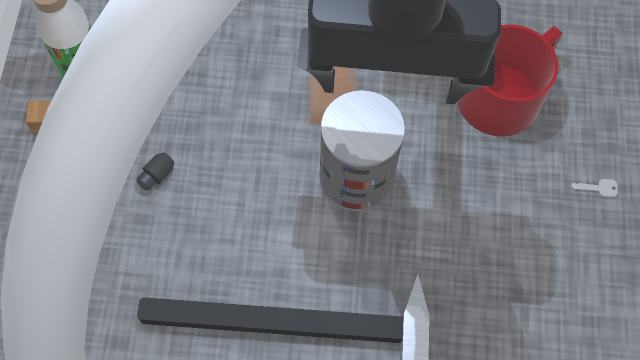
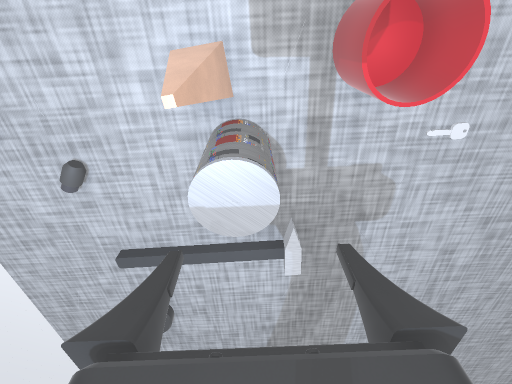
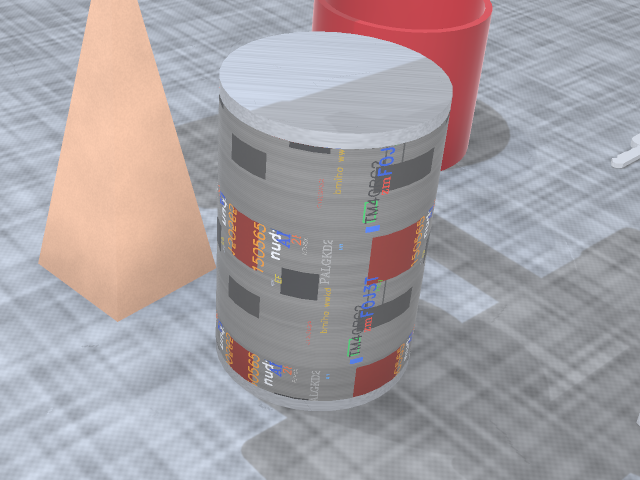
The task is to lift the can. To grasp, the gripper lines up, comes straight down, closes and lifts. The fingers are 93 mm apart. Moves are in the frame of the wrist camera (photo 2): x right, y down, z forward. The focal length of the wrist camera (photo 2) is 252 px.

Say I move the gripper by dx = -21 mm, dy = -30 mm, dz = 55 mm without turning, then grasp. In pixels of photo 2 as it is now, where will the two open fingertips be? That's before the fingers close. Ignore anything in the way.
(177, 201) and (290, 196)

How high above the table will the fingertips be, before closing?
104 mm

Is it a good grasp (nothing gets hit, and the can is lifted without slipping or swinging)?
Yes

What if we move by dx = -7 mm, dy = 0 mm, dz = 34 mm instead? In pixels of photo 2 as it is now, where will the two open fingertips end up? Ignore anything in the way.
(186, 242) and (312, 237)

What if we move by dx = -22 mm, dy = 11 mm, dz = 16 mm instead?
(156, 264) and (295, 258)

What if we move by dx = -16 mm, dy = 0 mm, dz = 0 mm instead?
(155, 254) and (309, 247)

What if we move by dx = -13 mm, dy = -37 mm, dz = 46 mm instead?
(183, 193) and (300, 188)
